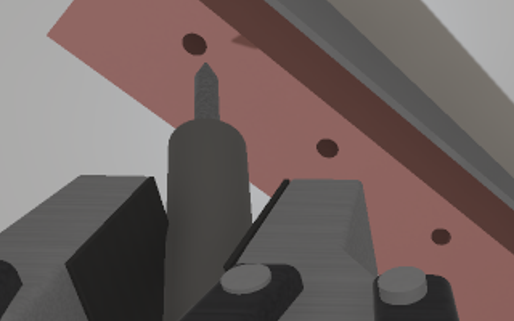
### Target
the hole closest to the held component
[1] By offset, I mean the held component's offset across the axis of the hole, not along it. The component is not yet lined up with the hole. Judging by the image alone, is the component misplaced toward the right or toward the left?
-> Toward the right

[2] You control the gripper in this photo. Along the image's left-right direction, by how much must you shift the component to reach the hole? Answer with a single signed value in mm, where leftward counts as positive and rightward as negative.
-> +3.5 mm

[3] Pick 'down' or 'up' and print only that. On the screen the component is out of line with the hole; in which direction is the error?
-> down

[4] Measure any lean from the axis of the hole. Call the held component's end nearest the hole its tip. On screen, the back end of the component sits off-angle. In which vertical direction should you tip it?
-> Up

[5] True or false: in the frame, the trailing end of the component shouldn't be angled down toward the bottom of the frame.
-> True

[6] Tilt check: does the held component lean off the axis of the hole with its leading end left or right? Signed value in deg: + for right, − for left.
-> -14
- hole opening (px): (194, 44)
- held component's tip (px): (205, 63)
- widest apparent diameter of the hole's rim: 26 px
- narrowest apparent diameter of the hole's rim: 20 px
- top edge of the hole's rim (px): (191, 33)
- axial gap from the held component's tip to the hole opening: 6.6 mm
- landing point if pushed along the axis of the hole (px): (217, 49)
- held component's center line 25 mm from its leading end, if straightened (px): (152, 127)
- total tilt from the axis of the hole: 17°
